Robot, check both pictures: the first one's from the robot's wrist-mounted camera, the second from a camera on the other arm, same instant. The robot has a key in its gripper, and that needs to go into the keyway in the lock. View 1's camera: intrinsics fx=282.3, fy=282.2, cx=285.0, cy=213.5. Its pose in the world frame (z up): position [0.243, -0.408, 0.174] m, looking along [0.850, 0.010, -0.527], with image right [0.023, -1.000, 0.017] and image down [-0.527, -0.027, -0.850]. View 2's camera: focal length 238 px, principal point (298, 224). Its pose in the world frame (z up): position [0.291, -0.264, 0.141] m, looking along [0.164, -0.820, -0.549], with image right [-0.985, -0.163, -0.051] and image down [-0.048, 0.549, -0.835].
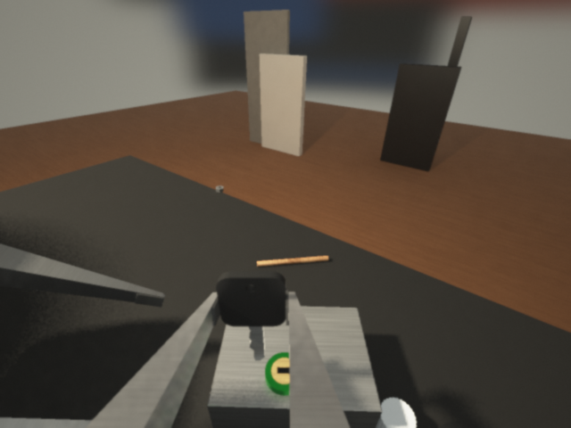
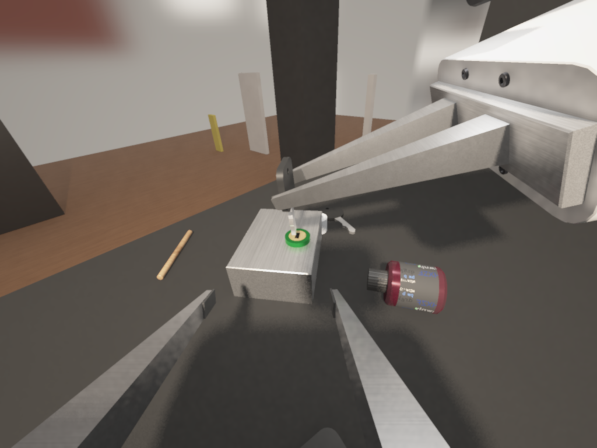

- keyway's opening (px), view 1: (284, 370)
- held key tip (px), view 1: (257, 358)
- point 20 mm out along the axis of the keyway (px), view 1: (285, 346)
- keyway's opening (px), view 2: (297, 235)
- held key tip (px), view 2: (294, 234)
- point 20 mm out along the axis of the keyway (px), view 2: (295, 213)
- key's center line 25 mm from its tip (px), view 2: (289, 202)
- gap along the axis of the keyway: 11 mm
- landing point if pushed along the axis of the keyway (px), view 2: (294, 246)
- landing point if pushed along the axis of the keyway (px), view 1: (258, 370)
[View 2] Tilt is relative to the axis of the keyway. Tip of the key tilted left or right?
Right
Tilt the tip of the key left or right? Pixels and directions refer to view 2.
Left
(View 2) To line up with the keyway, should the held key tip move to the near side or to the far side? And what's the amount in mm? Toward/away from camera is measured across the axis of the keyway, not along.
13 mm to the far side
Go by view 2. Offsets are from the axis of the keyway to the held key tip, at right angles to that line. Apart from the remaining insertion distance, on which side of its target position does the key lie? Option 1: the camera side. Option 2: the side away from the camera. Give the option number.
1
